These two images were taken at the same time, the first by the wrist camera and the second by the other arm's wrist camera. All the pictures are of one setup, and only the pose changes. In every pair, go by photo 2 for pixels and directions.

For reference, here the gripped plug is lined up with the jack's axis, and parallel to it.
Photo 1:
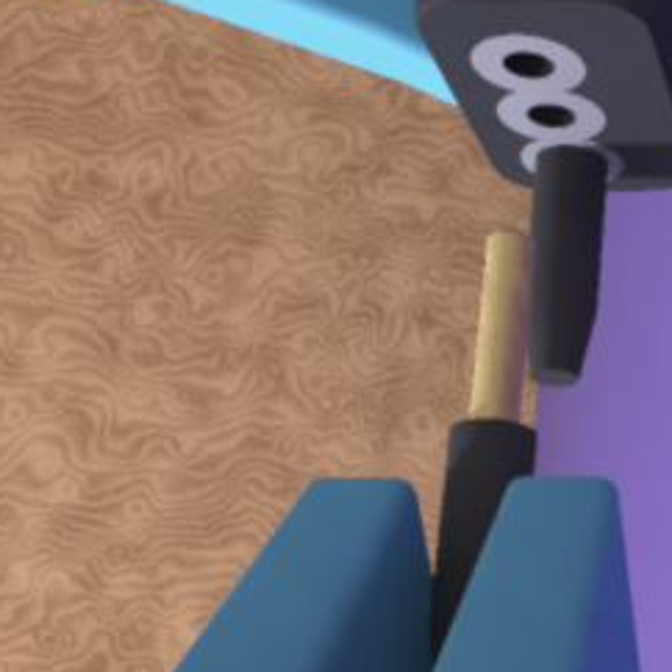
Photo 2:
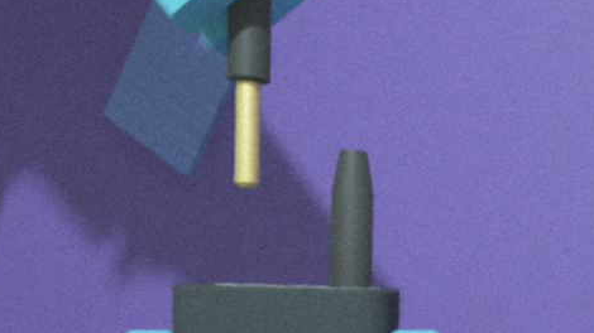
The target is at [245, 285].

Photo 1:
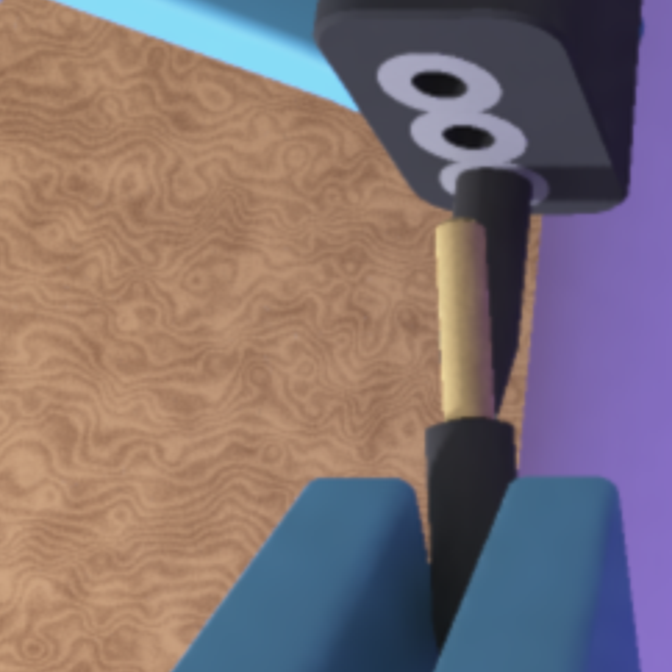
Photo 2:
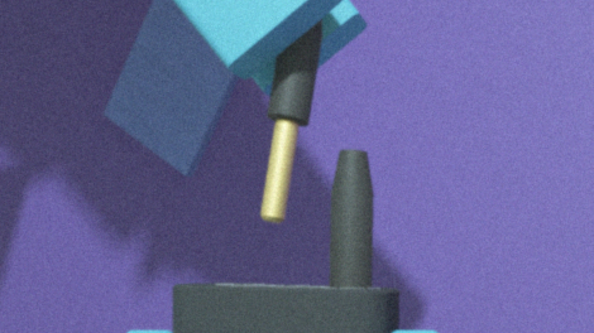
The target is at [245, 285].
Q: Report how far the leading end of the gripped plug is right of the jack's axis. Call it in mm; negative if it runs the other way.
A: 4.2

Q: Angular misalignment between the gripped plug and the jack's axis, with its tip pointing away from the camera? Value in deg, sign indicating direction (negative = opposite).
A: -4.1
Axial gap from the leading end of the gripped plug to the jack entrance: 11.1 mm

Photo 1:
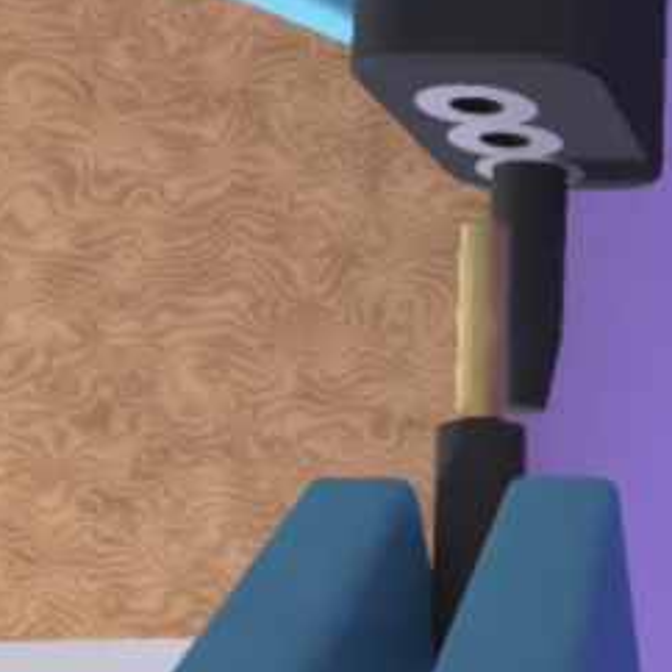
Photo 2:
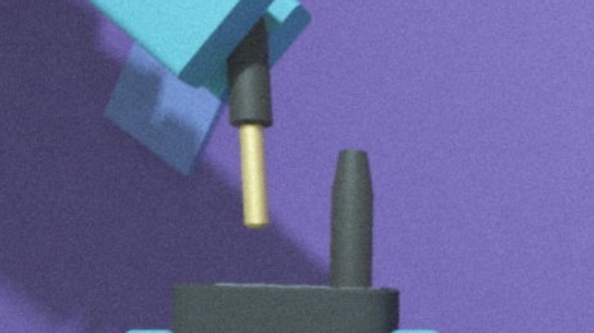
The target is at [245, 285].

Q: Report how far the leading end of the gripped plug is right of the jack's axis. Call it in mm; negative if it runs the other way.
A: 1.8

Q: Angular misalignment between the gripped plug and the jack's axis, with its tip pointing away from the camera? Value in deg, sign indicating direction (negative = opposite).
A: -4.6
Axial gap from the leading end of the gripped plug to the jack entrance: 9.8 mm

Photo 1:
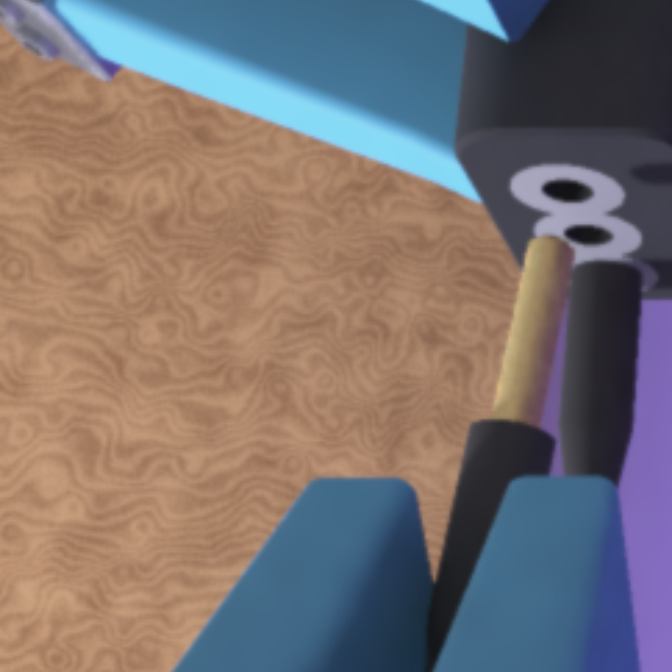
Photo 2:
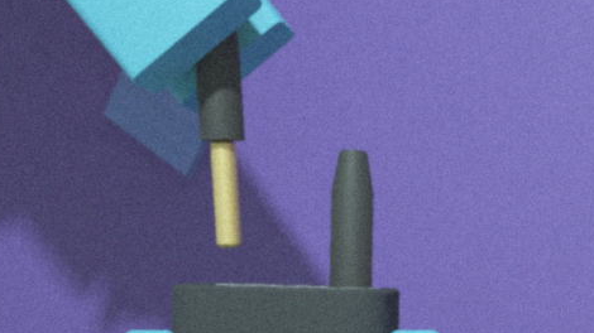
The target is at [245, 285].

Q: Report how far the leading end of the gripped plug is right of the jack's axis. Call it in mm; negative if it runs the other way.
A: -2.7

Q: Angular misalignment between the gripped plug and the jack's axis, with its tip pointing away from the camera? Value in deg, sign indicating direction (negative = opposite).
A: 4.6
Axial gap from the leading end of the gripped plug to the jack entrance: 6.4 mm
